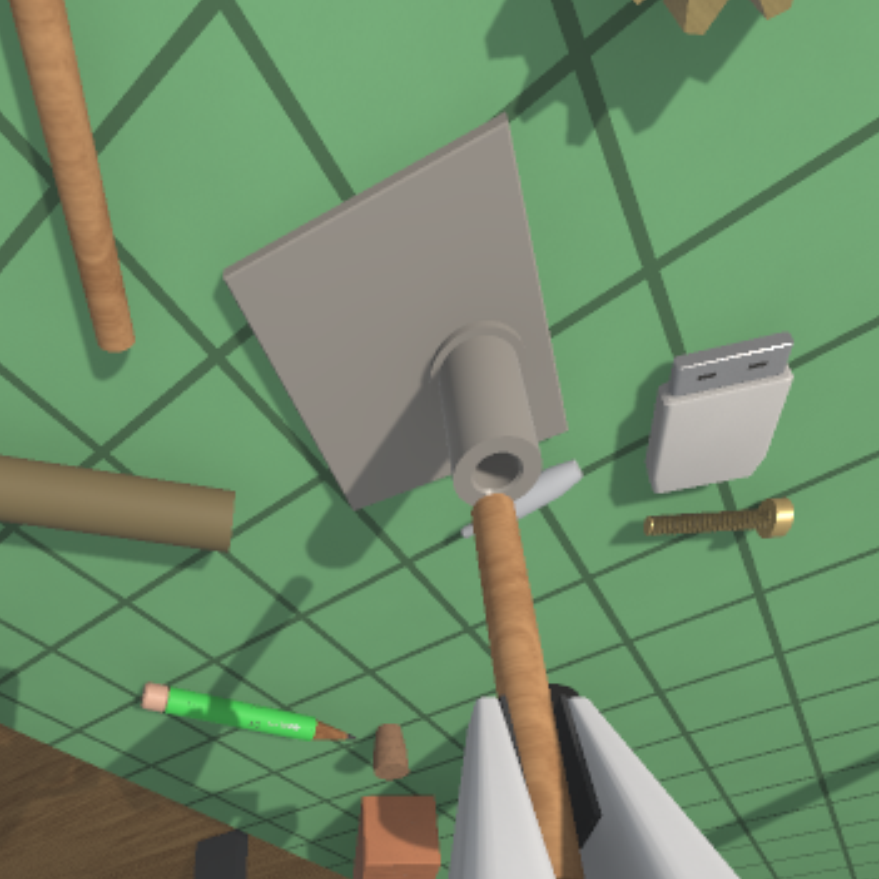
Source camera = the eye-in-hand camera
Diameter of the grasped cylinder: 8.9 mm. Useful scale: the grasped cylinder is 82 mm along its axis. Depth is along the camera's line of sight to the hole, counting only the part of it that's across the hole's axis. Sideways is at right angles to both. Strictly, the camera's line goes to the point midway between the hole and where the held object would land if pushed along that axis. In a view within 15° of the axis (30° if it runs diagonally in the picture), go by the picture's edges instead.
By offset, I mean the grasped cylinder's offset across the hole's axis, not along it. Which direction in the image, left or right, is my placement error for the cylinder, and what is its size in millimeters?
Left, 2.2 mm
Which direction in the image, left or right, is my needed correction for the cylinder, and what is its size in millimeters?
Right, 2.2 mm
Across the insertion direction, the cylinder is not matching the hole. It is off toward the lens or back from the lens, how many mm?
Toward the lens, 1.1 mm.
